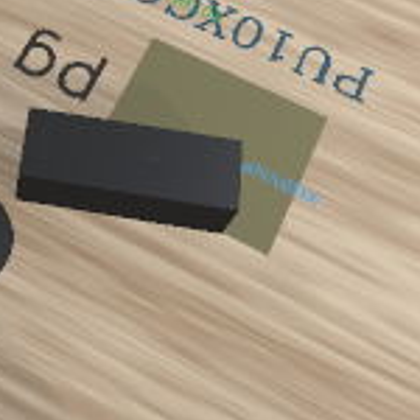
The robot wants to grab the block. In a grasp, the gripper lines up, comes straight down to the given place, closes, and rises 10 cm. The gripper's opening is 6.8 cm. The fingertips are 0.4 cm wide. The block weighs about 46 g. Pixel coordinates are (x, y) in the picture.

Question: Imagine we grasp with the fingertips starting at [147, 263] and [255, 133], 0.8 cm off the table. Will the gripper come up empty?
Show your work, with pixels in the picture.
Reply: Way in: clear.
The fingers overlap it by 1.7 cm from their tips.
Width at the pads: 3.1 cm
Once gripped, the pads press on it about 15° from head-on.
Weight: about 46 g
Center of mass: [126, 170], 3.2 cm horizontally from the middle of where it's gripped
The pads can hold that.
Answer: No
